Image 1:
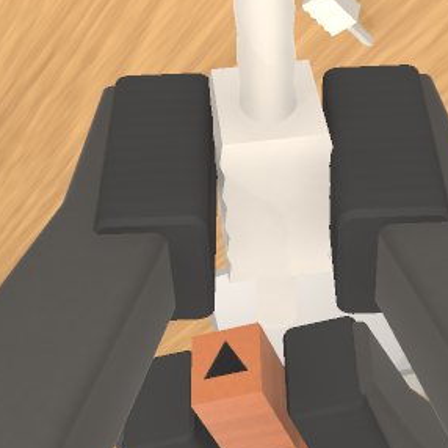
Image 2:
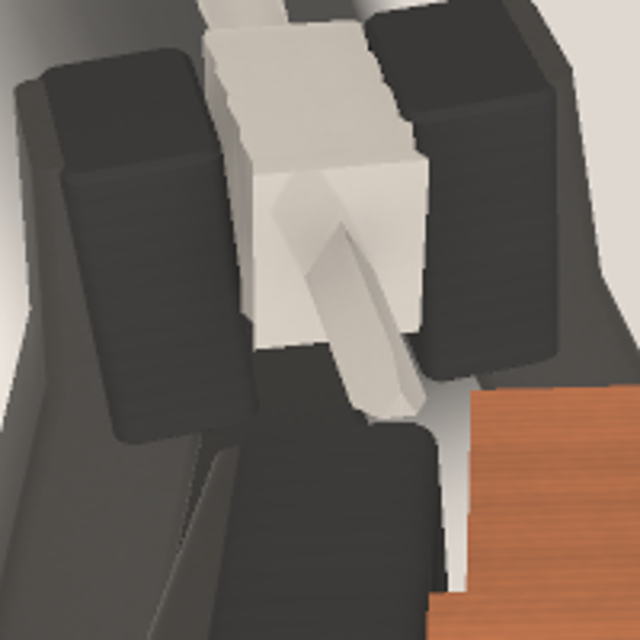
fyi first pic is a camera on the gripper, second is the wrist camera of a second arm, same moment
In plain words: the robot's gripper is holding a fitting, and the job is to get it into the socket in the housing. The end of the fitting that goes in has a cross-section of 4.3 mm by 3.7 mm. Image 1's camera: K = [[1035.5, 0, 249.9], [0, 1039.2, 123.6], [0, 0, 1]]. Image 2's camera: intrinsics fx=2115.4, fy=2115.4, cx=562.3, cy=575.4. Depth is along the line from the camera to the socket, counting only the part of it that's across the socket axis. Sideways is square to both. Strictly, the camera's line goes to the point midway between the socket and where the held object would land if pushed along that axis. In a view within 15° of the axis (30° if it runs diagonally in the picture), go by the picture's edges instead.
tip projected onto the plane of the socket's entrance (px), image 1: [296, 360]

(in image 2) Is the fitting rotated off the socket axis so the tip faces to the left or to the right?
right
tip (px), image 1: [276, 324]

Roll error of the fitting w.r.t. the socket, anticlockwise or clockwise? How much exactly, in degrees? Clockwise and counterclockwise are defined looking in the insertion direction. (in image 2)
6° anticlockwise
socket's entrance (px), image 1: [225, 363]
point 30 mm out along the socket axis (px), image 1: [126, 205]

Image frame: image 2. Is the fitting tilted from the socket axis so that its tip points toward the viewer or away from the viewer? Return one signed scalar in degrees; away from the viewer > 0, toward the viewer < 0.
+4
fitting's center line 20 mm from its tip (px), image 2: [319, 204]
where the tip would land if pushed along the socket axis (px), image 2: [394, 495]

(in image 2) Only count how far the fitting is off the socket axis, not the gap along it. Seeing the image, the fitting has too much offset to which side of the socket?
The left

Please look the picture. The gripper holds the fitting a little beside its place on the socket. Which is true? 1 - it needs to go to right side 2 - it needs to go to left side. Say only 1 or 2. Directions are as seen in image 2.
1
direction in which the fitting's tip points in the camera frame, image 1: [0.04, 0.78, 0.63]

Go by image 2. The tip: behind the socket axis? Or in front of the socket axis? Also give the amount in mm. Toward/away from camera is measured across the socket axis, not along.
2 mm behind

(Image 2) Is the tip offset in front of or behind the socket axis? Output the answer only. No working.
behind
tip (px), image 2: [400, 408]
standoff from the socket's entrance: 8 mm
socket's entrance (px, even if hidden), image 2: [560, 464]
